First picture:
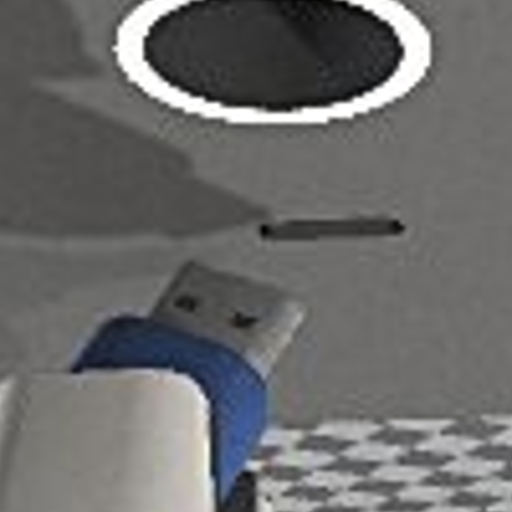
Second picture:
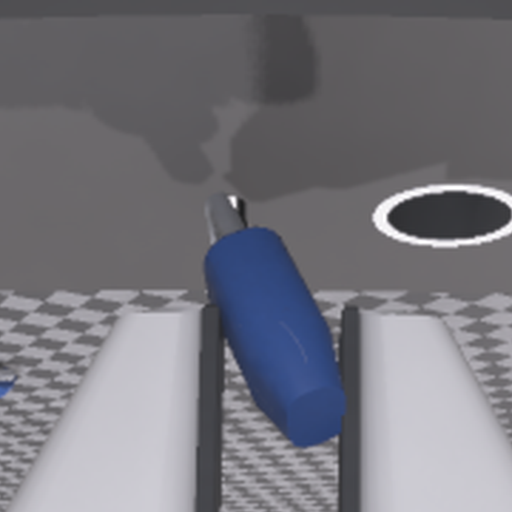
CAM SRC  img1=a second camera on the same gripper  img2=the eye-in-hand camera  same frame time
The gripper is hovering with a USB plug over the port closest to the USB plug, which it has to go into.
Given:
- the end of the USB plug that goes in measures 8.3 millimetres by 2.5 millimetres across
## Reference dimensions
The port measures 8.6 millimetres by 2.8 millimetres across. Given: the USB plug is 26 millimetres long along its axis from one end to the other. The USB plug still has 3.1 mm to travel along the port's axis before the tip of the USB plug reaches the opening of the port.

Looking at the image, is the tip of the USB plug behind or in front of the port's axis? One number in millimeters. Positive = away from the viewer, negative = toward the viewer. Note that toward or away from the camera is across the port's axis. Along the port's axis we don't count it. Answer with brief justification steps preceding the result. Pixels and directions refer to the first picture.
The first picture: tip at (242, 288), port at (330, 229)
The second picture: tip at (220, 222), port at (232, 214)
Let g be the gap along the axis, d the offset away from the first picture's camera, and s the offset to the right in the first picture
s ≈ -5.0 mm
In the first picture it looks 3.5 mm out along the axis: 0.92 g + 0.39 d + 0.01 s = 3.5
In the second picture it looks -1.2 mm across the axis (right is positive): -0.99 d - 0.12 s = -1.2
Solving: g = 3.1 mm, d = 1.8 mm
Answer: 1.8
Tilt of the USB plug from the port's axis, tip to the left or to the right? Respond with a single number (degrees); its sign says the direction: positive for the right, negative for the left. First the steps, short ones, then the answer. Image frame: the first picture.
Tip at (242, 288)
10 mm back along its center line: (162, 408)
If it were straight, that would be at (237, 449)
The difference has a component of 74.4 px to the left
At about 17.3 px/mm, that's 74.4 / 17.3 = 4.3 mm
Its tail end leans asin(4.3 / 10) = 25° that way, so its tip points to the right
Answer: 25
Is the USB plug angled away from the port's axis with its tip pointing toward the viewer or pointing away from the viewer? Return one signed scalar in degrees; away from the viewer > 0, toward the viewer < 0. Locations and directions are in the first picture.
19
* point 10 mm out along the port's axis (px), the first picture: (325, 391)
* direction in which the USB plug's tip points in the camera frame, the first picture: [0.48, -0.75, 0.45]
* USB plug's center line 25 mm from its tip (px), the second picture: (313, 411)
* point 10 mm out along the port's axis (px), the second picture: (230, 307)
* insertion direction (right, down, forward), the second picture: [0.01, -0.97, 0.25]
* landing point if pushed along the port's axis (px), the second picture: (220, 193)
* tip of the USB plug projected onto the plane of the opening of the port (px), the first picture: (244, 239)
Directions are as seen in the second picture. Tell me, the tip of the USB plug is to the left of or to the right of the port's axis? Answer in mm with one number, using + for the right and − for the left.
-1.2
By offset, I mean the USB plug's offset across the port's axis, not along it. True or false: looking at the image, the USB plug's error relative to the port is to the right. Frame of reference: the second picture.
False
